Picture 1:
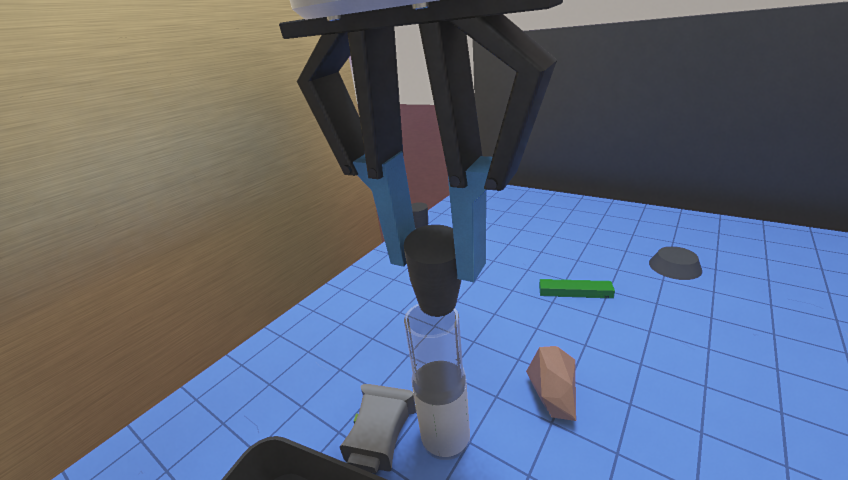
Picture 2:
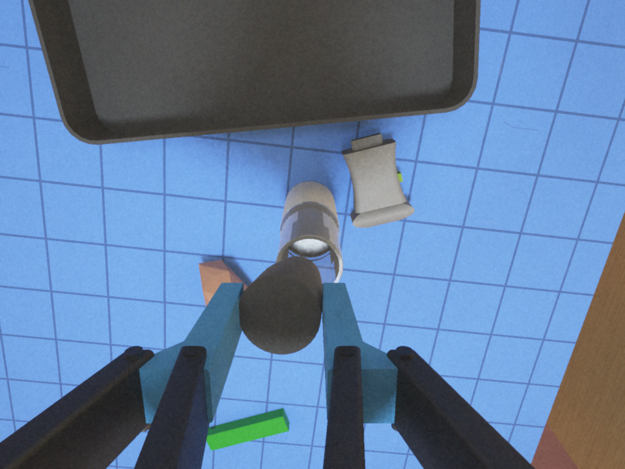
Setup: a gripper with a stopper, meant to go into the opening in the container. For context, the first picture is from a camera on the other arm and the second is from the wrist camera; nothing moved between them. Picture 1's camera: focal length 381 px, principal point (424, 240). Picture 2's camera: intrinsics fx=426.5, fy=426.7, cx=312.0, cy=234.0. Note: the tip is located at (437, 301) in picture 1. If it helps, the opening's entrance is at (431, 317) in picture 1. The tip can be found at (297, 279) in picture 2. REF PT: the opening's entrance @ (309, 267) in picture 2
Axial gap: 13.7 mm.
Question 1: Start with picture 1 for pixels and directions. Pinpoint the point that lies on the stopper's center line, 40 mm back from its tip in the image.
(434, 249)
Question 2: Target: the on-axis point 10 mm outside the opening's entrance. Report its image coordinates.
(429, 304)
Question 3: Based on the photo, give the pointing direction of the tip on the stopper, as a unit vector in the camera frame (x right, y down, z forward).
[0.06, 0.76, 0.64]
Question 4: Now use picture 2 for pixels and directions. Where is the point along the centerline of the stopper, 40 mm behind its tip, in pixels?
(280, 311)
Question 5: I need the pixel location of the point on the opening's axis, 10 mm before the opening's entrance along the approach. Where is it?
(309, 275)
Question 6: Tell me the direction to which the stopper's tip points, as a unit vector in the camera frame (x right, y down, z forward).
[0.12, -0.19, 0.97]
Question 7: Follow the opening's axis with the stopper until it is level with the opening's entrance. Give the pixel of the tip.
(298, 266)
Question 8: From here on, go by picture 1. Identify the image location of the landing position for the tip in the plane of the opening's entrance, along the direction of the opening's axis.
(439, 320)
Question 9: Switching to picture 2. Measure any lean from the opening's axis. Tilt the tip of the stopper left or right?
Left
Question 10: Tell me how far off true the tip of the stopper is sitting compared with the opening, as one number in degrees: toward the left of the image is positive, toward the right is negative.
-7°
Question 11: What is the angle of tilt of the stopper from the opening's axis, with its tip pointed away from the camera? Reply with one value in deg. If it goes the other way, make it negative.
8
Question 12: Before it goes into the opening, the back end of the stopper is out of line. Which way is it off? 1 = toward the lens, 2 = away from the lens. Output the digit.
1
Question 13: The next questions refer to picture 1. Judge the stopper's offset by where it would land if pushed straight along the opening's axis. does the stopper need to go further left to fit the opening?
yes
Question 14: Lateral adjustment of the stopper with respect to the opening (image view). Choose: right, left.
Left
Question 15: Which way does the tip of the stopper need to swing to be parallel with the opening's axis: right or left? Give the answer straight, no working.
right
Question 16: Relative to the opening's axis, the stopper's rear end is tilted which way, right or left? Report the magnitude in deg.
right, 2 degrees
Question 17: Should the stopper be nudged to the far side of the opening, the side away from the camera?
Yes
